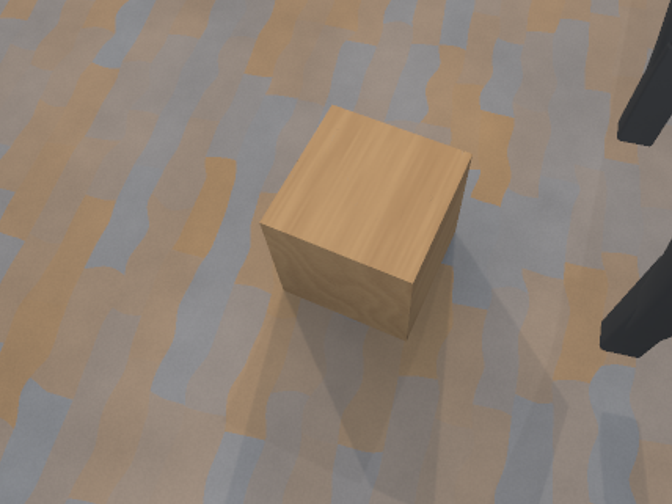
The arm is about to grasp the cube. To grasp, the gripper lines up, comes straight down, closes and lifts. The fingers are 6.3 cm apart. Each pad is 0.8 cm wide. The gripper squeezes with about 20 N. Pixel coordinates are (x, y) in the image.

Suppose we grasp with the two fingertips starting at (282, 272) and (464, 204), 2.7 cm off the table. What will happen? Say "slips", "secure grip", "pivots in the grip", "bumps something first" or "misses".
bumps something first
